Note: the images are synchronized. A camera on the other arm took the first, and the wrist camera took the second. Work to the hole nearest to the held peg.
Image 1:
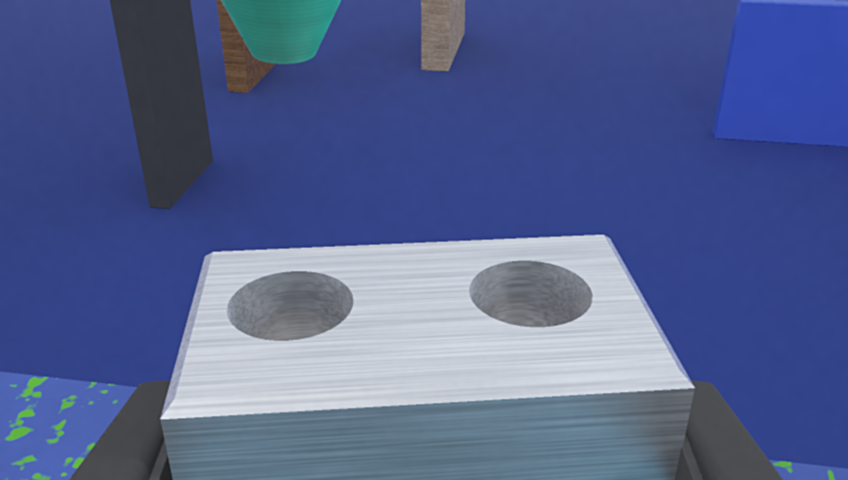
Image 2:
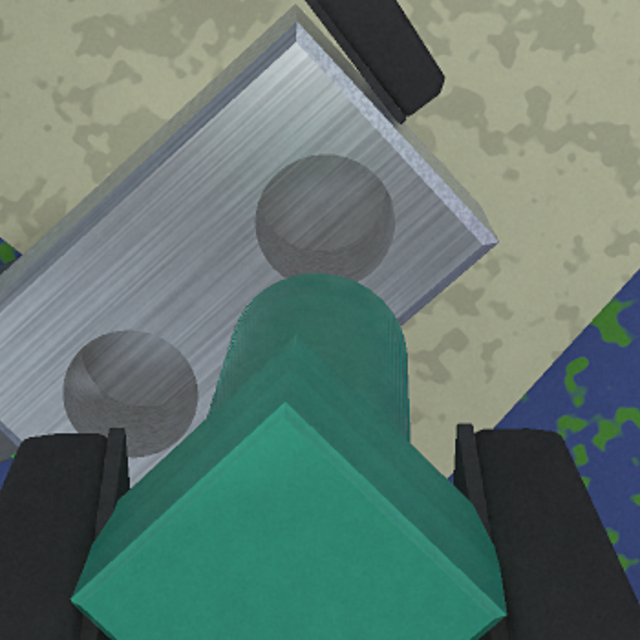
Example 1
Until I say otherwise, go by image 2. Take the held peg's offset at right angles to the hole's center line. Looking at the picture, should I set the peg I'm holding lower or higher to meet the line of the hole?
higher

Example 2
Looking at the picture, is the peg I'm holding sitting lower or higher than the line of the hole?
lower

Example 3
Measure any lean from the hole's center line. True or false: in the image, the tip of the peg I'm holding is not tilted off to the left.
True

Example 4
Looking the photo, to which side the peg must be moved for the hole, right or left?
Right

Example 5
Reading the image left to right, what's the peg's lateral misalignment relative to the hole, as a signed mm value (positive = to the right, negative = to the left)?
-0.9 mm
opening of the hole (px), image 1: (290, 303)
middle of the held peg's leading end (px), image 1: (283, 52)
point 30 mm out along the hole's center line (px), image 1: (263, 23)
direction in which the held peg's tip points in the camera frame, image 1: [-0.05, 0.84, 0.54]
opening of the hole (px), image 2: (325, 222)
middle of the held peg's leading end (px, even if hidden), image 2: (322, 325)
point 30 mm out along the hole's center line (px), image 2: (335, 320)
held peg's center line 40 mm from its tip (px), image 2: (292, 556)
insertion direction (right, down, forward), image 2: [0.01, -0.25, 0.97]
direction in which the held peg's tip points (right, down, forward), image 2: [0.08, -0.25, 0.97]
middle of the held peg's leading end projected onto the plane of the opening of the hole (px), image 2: (315, 235)
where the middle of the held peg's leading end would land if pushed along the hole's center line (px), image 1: (305, 301)
